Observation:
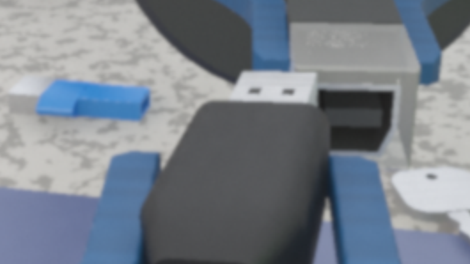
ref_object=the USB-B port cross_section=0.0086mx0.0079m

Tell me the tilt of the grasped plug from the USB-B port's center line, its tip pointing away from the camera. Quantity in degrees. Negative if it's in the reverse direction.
4
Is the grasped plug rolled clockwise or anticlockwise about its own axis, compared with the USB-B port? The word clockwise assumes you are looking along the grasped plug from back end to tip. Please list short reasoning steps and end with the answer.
Across its tip, its midline runs from [245, 101] to [317, 103]
Matched to the USB-B port, that would run from [245, 98] to [317, 105]
So it's rolled about 4° anticlockwise
Answer: Anticlockwise
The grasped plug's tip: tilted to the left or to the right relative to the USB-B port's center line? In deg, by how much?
Right, 10°
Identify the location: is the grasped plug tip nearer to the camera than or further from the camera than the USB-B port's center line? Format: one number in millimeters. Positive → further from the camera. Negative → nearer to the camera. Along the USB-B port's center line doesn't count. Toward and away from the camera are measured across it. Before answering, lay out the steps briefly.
Tip at [281, 102], USB-B port at [353, 121]
Gap along the axis ≈ 1.0 mm
Pushed straight in, it lands at [280, 98]
Its miss has a component of 32.0 px nearer to the camera
Scale that way ≈ 7.98 px/mm
Offset = 32.0 / 7.98 = 4.0 mm
Answer: -4.0
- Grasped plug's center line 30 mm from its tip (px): [225, 247]
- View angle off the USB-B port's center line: 28°
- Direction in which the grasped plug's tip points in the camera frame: [0.20, -0.36, 0.91]
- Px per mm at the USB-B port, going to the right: 9.0
